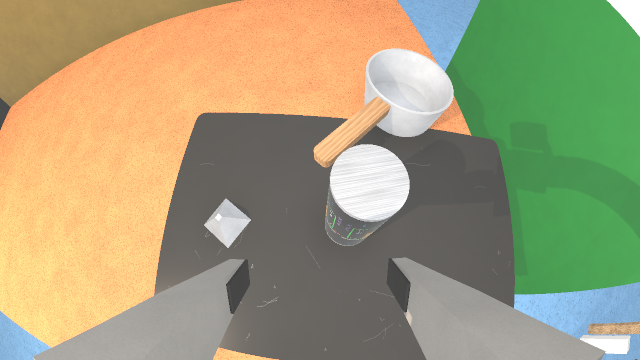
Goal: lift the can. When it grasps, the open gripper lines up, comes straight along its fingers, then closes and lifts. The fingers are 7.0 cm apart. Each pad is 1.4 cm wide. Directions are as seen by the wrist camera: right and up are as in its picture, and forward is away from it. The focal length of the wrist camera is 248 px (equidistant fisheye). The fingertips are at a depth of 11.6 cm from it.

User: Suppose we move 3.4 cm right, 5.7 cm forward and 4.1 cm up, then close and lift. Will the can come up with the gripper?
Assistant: Yes.
